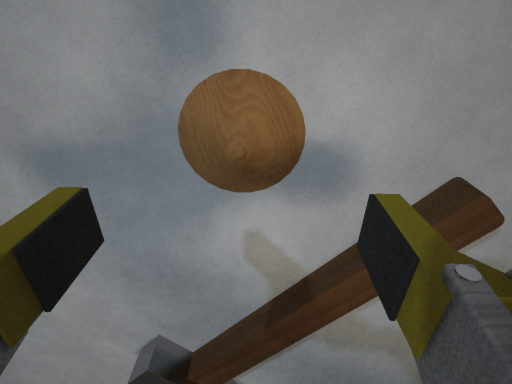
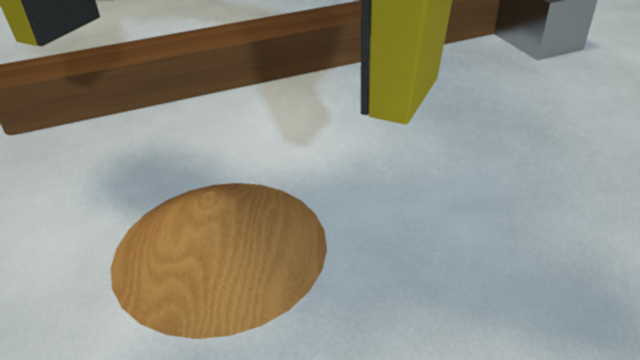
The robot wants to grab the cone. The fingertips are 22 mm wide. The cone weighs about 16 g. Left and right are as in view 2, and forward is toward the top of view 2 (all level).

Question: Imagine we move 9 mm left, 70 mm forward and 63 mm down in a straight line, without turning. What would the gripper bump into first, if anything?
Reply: The hammer
